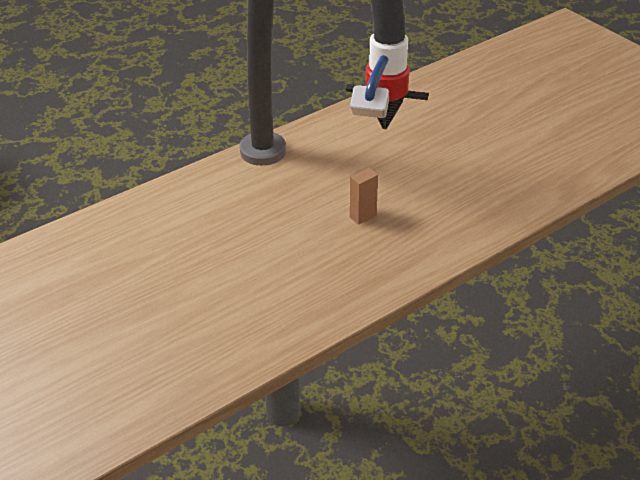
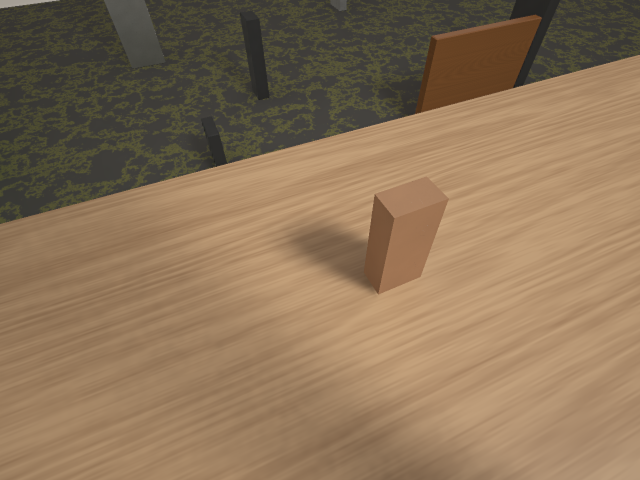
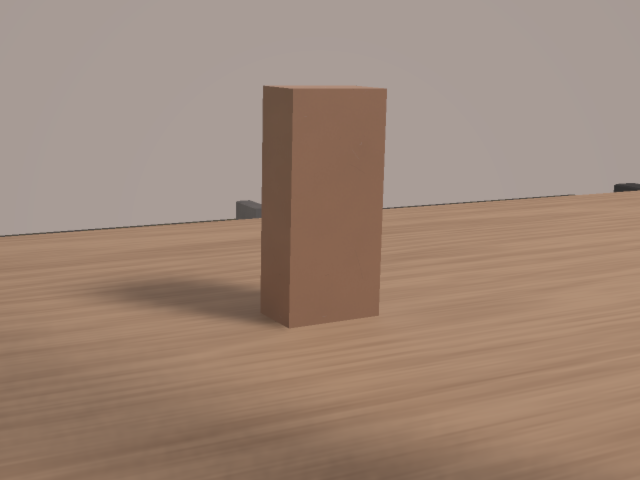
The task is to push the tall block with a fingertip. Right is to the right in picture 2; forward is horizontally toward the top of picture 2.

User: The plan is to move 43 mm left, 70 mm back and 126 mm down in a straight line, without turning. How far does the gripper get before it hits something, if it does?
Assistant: All the way
